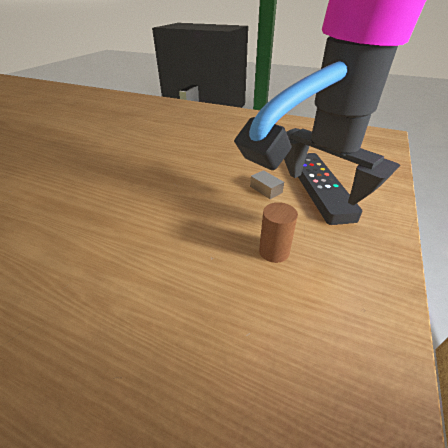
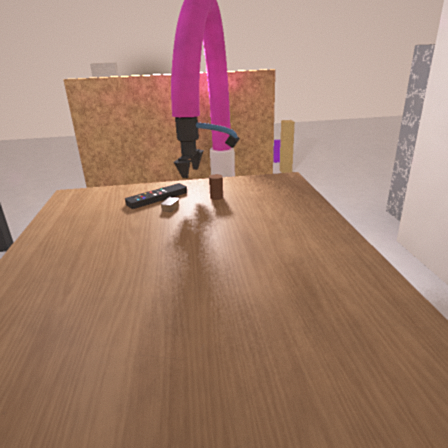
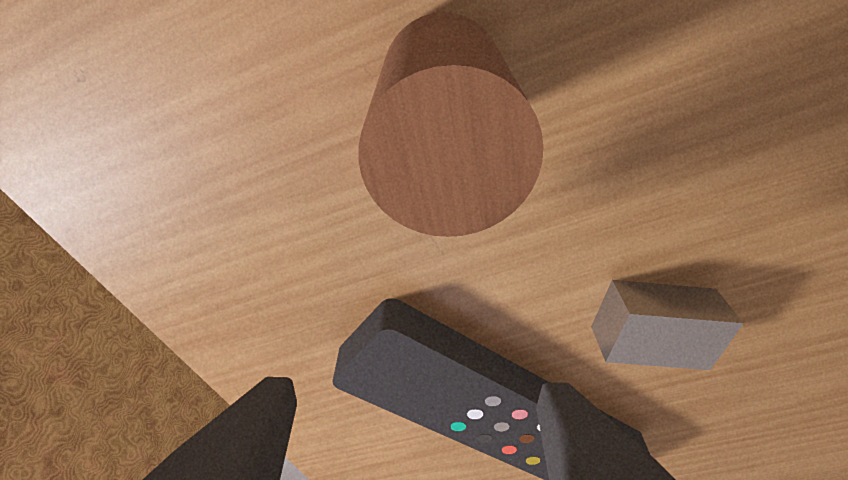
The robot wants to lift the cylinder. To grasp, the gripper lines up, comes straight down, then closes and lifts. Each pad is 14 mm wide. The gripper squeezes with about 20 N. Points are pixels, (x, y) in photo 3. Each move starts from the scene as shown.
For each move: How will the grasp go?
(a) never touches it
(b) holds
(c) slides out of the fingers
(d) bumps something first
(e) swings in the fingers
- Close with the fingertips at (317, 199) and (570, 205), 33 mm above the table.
c
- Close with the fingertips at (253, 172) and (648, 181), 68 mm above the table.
a
